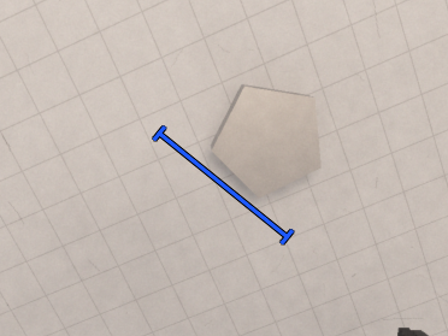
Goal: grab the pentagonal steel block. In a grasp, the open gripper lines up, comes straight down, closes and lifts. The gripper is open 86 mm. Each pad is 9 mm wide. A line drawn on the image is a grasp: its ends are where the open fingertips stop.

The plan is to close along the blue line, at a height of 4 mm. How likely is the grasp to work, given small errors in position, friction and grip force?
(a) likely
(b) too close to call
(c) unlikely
c
